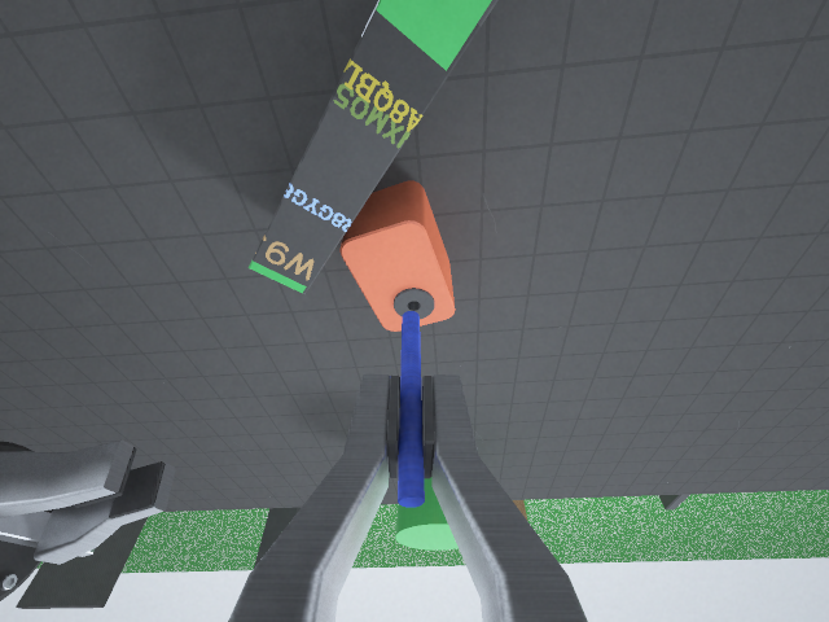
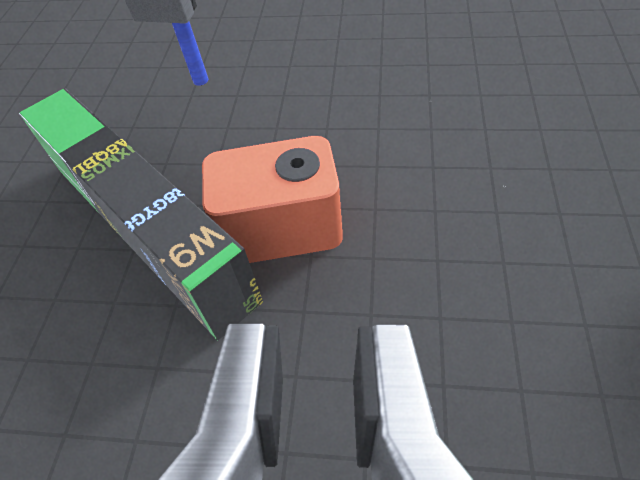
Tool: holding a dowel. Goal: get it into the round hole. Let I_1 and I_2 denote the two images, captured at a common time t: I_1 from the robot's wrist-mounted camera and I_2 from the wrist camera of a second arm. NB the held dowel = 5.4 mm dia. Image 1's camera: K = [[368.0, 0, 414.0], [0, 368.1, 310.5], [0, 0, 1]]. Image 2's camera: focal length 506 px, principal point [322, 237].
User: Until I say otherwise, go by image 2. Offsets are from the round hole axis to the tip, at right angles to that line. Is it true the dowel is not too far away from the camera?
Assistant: No
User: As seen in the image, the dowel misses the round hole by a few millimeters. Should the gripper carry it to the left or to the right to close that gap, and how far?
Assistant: To the right, 28 mm
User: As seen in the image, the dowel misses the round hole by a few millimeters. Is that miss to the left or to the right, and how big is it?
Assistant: To the left, 28 mm
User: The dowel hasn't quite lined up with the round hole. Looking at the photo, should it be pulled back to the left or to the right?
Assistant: It should be pulled back to the right.
